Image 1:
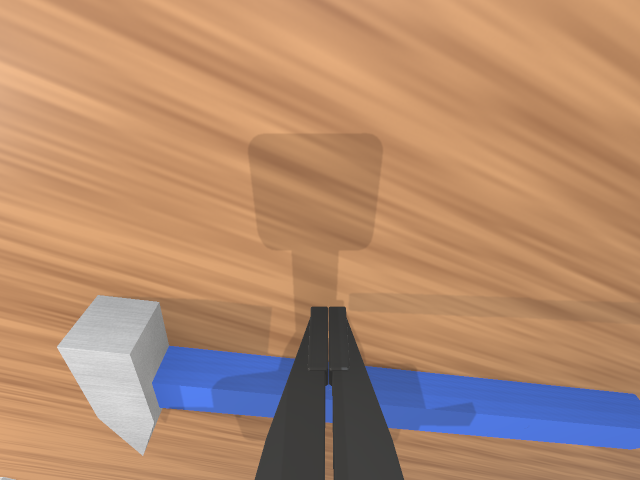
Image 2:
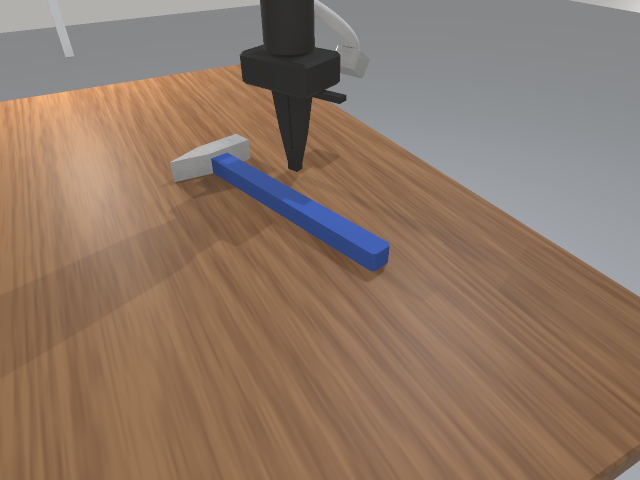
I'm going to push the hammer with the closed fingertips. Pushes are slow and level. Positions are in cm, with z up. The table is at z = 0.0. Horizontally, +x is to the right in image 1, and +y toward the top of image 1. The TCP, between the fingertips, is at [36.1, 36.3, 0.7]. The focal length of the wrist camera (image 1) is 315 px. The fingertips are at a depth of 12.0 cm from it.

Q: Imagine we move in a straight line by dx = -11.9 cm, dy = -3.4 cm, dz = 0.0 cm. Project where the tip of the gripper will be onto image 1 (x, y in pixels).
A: [63, 361]

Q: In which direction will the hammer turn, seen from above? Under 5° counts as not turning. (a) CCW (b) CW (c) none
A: a

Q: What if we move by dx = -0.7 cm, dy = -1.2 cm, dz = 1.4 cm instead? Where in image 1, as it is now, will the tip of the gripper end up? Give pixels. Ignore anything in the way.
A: [309, 366]
